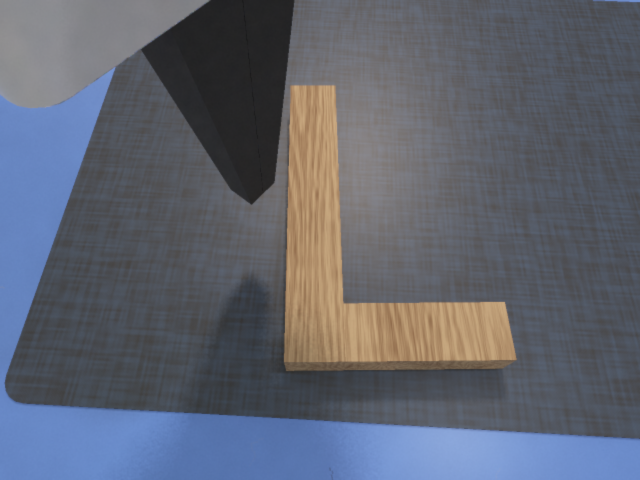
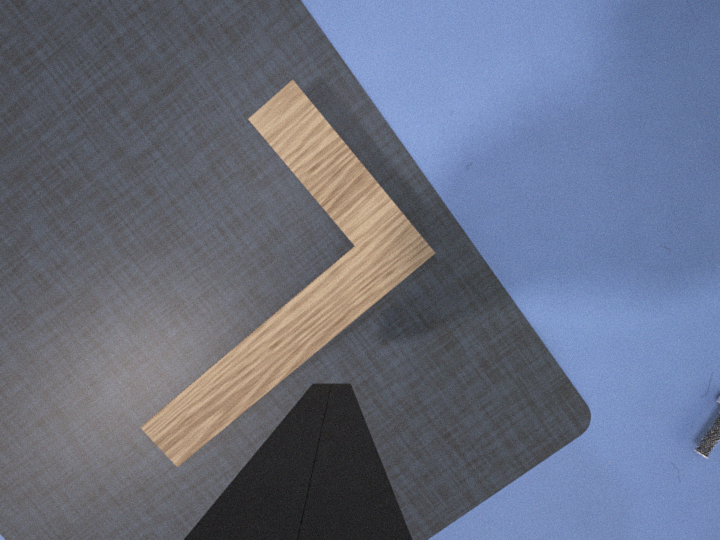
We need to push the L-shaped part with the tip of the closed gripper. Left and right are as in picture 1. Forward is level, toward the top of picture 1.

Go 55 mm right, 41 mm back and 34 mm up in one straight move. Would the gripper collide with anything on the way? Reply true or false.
false
